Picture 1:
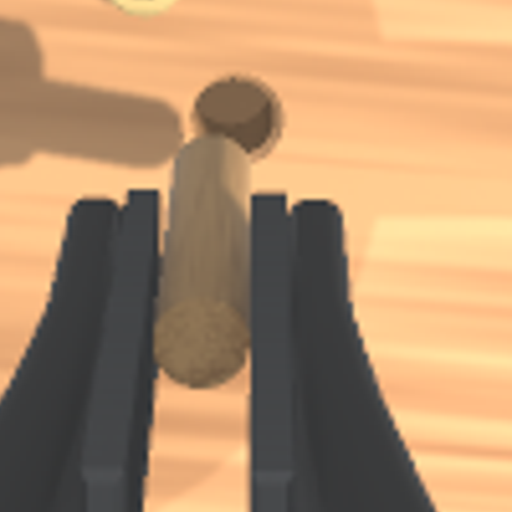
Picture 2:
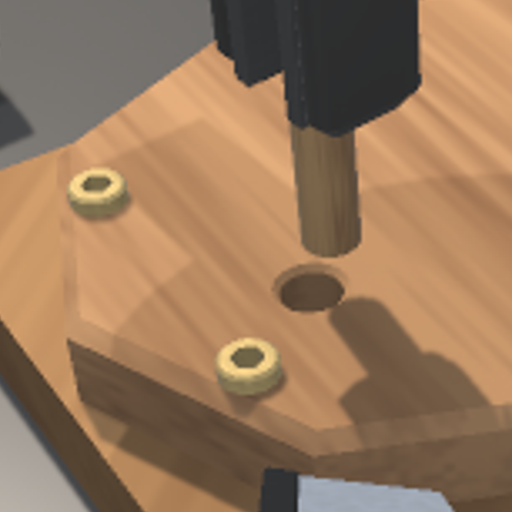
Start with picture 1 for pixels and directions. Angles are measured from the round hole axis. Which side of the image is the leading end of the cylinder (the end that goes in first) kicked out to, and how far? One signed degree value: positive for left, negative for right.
-2.2°
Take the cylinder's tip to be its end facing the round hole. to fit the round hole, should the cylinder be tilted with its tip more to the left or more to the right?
left
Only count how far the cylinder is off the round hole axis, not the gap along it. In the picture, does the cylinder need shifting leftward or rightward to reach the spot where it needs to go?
It needs shifting rightward.
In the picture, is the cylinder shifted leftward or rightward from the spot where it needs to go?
It's shifted leftward.
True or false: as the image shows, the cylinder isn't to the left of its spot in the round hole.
False
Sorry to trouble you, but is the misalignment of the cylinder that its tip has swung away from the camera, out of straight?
Yes
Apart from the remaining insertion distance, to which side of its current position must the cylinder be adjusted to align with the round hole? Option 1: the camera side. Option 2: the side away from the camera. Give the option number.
1
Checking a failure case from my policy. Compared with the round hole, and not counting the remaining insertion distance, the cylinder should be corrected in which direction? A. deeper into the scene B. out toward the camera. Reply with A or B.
B
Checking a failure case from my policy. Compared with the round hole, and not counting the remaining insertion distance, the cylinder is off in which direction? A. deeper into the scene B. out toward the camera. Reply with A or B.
A
